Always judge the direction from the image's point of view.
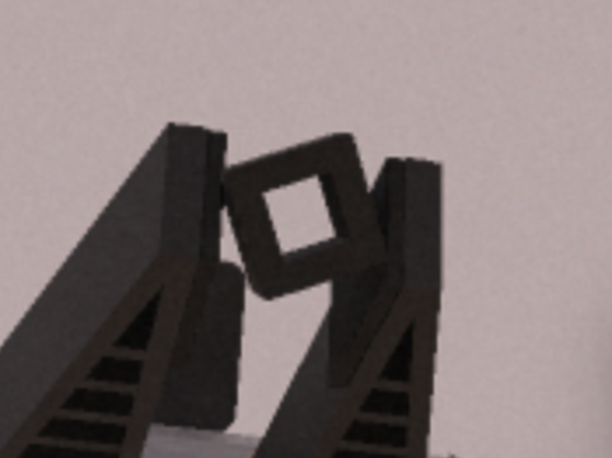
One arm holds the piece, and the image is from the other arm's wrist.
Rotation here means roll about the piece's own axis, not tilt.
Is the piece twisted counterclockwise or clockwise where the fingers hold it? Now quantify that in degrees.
25° counterclockwise
